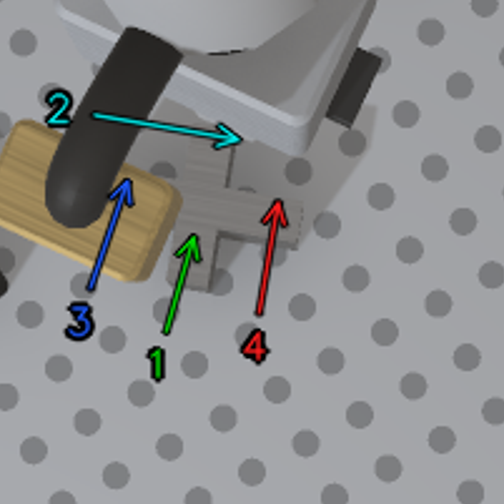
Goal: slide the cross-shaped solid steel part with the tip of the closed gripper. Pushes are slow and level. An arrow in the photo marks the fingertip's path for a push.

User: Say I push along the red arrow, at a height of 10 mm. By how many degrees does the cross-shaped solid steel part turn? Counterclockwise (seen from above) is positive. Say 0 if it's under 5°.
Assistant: 33
